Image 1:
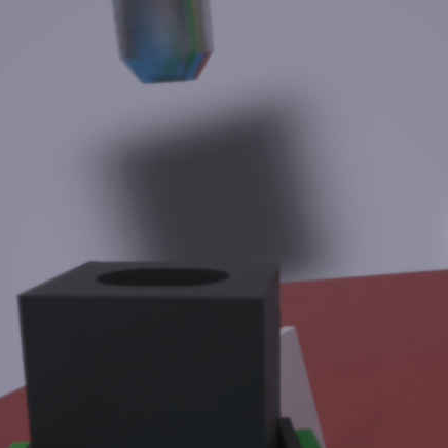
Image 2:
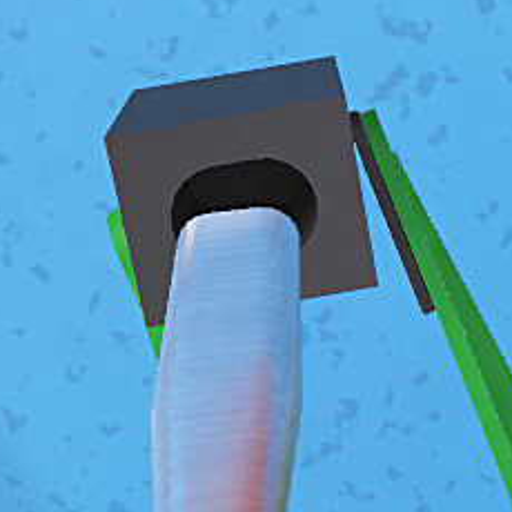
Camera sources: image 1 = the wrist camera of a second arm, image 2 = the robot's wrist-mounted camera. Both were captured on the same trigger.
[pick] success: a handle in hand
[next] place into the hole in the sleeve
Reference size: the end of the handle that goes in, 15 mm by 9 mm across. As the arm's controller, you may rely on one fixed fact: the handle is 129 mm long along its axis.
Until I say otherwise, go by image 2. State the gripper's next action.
Tilt the handle's tail end 10° up in the image, pivoting on its leading end. Twist it 3° counterclockwise, as seen from its tail end. Shift the handle 5.2 mm down in the image. Then slide it straight in.
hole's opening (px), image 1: x=163, y=276
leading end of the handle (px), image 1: x=169, y=81
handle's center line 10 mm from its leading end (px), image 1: x=161, y=12
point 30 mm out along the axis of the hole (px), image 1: x=154, y=79
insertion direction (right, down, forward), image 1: [0.02, 0.98, 0.21]
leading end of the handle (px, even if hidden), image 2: x=239, y=230
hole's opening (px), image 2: x=244, y=213
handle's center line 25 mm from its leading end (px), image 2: x=233, y=324
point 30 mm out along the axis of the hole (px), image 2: x=239, y=269
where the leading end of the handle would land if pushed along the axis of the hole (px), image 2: x=244, y=179
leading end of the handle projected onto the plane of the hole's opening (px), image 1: x=176, y=271
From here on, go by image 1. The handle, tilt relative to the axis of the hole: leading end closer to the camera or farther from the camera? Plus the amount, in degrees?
9° farther
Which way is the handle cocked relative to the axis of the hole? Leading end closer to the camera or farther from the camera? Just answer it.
farther
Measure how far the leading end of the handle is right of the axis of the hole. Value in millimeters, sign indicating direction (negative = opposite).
2.2
